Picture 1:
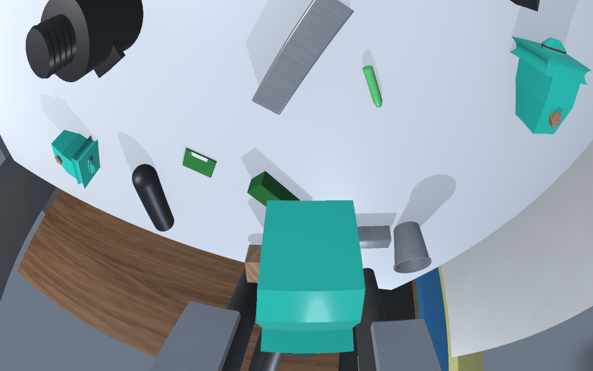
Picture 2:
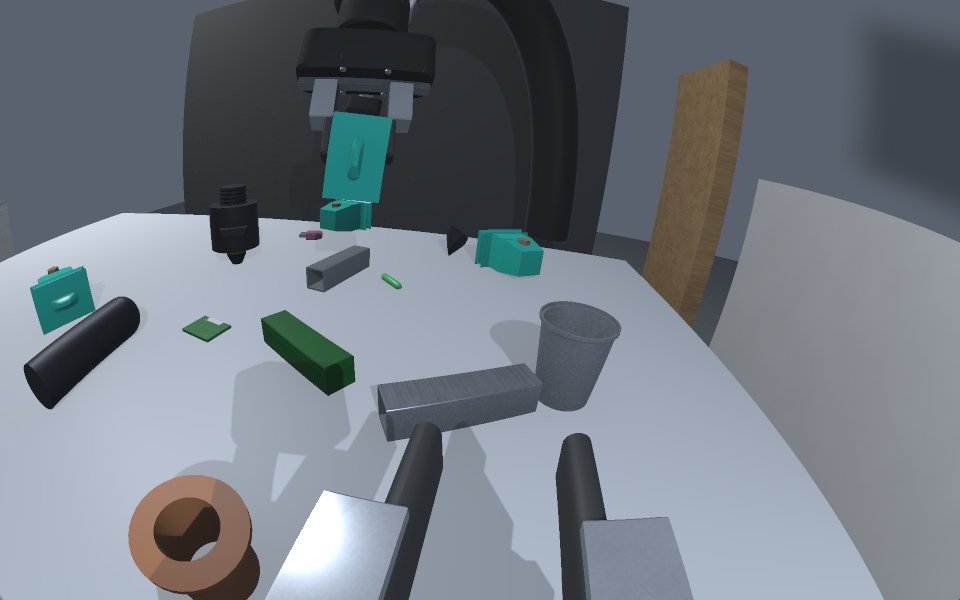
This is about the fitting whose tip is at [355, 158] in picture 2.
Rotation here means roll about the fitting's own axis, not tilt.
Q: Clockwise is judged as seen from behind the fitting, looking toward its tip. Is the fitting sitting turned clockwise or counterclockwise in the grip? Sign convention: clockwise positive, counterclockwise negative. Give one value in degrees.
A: -5

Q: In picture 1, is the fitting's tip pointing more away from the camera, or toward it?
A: Away

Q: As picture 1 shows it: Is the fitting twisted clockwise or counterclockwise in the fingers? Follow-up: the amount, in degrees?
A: Counterclockwise, 5°
